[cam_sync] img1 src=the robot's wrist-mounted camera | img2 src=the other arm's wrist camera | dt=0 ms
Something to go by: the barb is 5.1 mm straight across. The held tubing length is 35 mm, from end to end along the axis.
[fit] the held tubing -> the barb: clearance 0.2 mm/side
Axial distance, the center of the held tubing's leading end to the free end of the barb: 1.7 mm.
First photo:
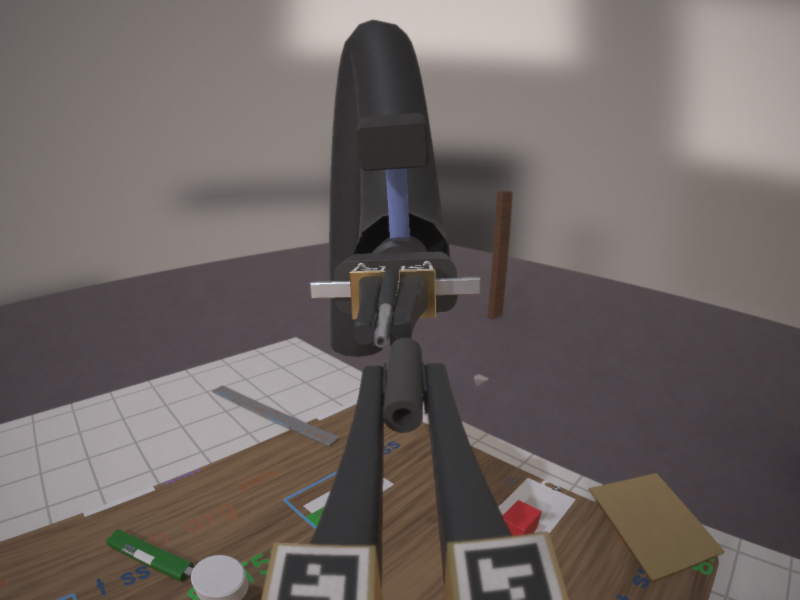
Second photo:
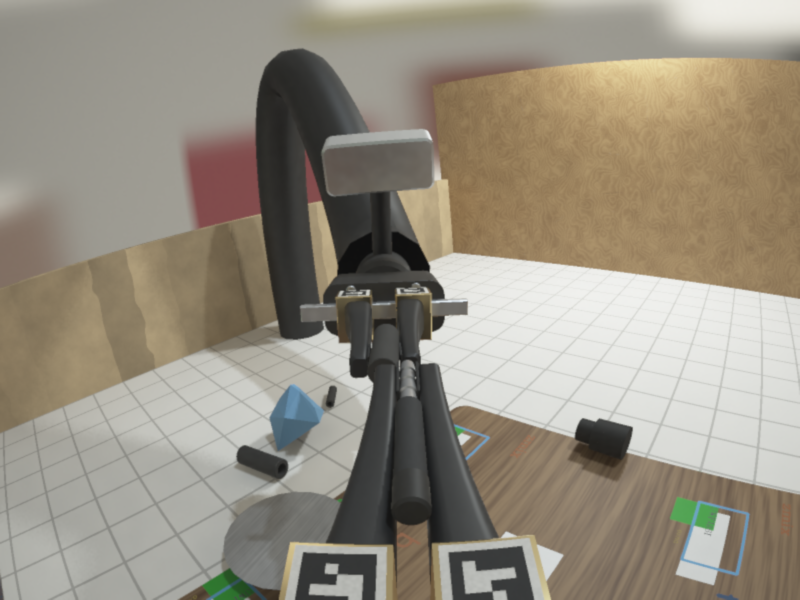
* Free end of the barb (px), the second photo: (407, 366)
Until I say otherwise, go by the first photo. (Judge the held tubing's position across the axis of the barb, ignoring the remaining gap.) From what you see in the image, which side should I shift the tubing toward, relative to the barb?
The left
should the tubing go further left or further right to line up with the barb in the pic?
further left
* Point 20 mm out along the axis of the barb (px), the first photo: (375, 374)
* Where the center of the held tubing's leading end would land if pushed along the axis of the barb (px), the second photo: (382, 374)
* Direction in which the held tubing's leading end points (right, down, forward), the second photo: [0.00, 0.26, -0.97]
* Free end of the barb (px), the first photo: (380, 341)
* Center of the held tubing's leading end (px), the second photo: (382, 372)
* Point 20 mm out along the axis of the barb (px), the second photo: (406, 343)
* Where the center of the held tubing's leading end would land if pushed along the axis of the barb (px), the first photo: (405, 349)
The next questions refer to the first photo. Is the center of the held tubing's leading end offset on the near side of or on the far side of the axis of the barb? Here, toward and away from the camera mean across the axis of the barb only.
Far side
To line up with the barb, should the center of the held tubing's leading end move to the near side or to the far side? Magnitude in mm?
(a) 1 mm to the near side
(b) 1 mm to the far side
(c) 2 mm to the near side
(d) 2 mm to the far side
c
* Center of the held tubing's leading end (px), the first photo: (405, 351)
